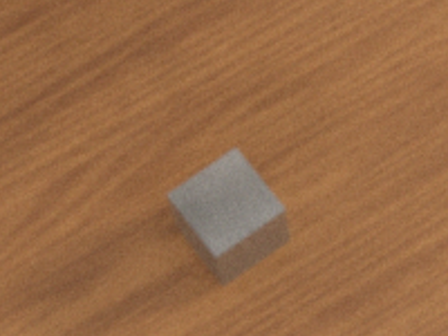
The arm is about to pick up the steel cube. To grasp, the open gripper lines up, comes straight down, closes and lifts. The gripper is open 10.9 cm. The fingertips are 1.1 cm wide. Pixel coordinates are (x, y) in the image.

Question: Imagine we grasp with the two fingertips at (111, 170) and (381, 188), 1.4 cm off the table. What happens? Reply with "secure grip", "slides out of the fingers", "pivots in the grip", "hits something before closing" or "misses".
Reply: slides out of the fingers
